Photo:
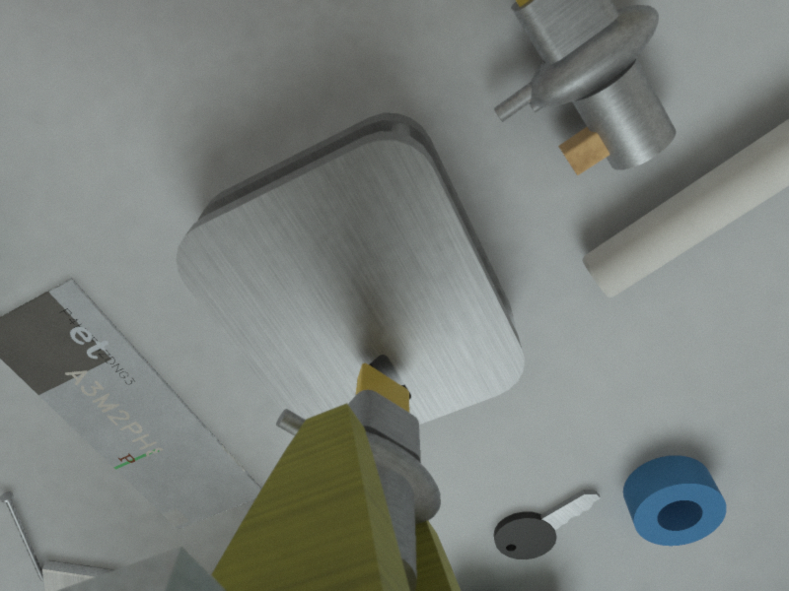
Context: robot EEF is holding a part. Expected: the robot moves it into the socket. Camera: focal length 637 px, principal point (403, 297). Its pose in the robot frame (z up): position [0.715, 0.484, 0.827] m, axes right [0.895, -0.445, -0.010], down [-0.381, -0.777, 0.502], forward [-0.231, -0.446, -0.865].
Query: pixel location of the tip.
(380, 383)
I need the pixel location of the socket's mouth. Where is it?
(386, 381)
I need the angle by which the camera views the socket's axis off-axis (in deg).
38 degrees
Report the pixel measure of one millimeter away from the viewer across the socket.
2.9
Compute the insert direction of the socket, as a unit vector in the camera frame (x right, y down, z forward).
[0.01, -0.50, 0.86]
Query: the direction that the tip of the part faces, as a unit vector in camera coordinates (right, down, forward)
[-0.01, -0.43, 0.90]
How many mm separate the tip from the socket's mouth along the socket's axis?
5.1 mm
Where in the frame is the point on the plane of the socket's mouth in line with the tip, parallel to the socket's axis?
(381, 372)
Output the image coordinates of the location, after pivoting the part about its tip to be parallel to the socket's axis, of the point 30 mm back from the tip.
(375, 464)
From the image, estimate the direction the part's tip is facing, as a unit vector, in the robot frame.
[-0.05, -0.06, -1.00]
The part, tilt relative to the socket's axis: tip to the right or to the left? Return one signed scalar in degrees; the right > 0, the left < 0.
-1
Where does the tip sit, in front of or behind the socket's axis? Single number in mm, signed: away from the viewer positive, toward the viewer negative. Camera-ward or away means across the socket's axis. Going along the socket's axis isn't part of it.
-3.1
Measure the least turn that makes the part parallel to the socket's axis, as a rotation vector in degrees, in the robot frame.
[4, -3, 0]
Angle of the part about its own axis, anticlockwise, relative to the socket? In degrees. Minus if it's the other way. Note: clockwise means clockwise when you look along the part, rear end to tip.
26
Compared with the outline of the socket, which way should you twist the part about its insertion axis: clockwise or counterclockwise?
Twist it clockwise.
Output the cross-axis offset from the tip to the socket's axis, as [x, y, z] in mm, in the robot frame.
[-0.1, -3.5, 0.0]
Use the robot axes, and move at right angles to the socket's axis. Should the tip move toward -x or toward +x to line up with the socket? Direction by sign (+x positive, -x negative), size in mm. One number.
-0.1
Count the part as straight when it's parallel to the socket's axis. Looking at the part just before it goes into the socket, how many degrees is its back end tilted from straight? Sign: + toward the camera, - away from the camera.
+4°
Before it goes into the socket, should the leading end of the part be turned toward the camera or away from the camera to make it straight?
toward
